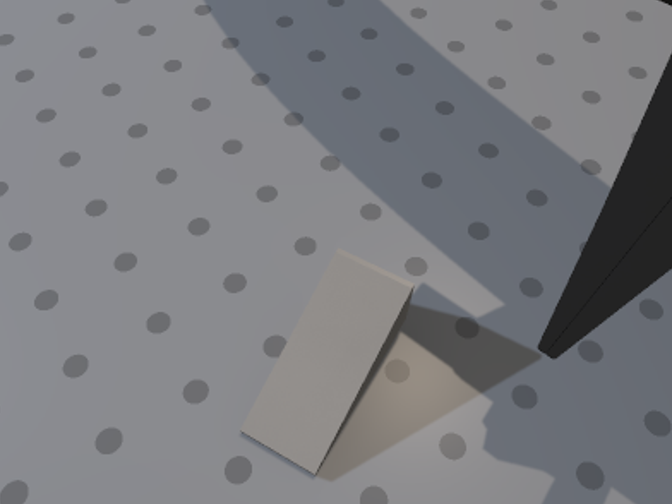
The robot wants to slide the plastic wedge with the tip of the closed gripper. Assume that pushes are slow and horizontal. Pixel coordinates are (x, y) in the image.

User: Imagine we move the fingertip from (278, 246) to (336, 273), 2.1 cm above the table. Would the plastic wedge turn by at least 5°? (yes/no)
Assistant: yes
